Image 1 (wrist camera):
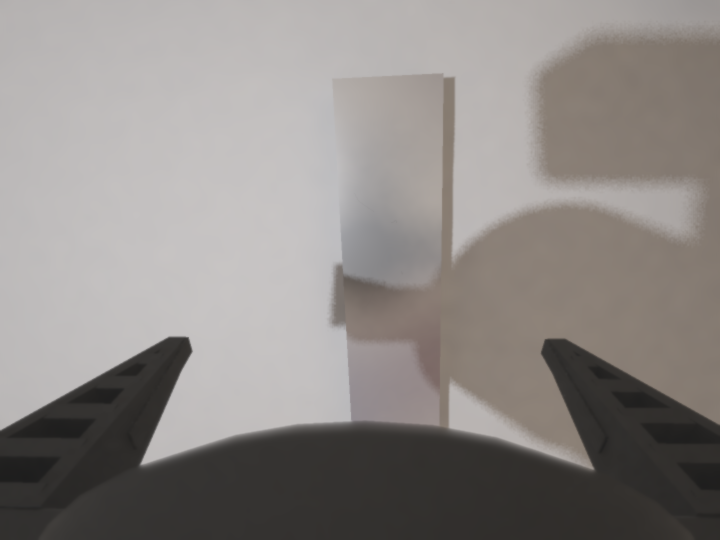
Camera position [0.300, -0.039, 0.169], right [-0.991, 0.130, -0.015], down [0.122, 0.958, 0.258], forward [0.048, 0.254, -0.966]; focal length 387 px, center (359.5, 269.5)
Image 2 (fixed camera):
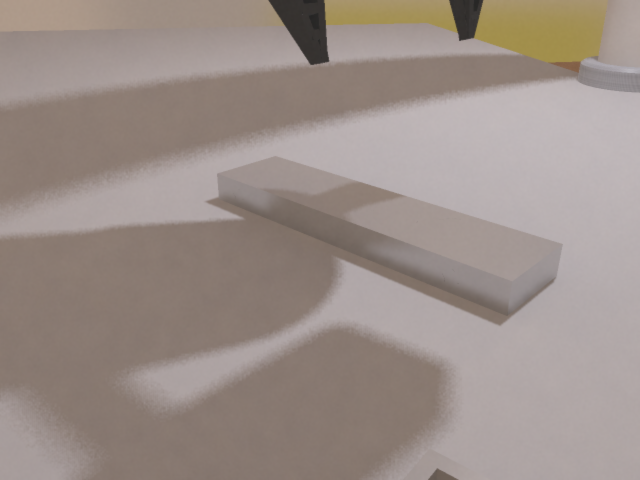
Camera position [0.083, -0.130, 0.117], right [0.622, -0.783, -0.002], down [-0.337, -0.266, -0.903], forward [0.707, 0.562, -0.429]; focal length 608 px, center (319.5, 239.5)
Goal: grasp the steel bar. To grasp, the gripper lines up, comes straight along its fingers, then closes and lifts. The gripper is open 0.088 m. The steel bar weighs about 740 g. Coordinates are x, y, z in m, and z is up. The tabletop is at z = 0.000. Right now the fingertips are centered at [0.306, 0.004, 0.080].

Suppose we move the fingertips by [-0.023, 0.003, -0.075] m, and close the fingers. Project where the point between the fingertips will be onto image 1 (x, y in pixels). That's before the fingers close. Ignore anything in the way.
[419, 267]

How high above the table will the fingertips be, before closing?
0.006 m

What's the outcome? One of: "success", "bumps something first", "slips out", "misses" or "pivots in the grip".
success

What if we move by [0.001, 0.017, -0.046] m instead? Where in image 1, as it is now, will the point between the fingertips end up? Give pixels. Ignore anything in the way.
[368, 331]

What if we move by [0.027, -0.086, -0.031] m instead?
[227, 21]

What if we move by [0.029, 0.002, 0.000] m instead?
[254, 364]

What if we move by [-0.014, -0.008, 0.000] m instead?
[420, 308]
